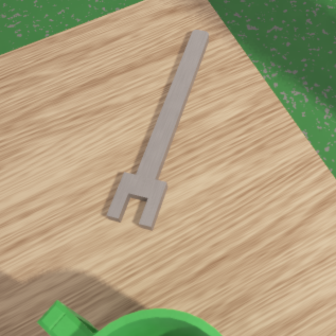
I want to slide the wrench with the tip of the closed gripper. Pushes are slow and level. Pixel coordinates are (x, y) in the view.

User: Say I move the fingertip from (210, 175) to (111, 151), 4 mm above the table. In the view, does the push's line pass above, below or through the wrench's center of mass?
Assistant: Below it

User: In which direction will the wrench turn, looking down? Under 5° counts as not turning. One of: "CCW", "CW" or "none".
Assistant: CW
